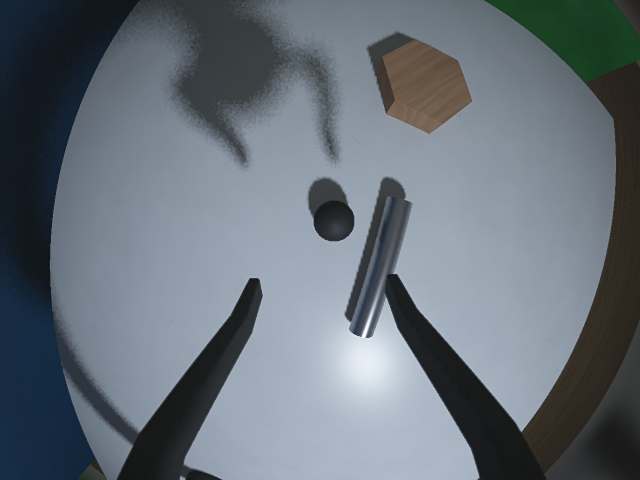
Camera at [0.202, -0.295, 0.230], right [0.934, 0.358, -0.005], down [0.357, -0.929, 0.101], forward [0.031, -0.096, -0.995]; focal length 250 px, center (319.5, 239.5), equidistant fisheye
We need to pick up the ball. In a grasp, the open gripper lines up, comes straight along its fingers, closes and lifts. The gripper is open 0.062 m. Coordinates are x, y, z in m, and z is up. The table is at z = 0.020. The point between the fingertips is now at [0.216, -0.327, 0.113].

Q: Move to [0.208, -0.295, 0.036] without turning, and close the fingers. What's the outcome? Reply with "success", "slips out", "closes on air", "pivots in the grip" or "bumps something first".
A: success
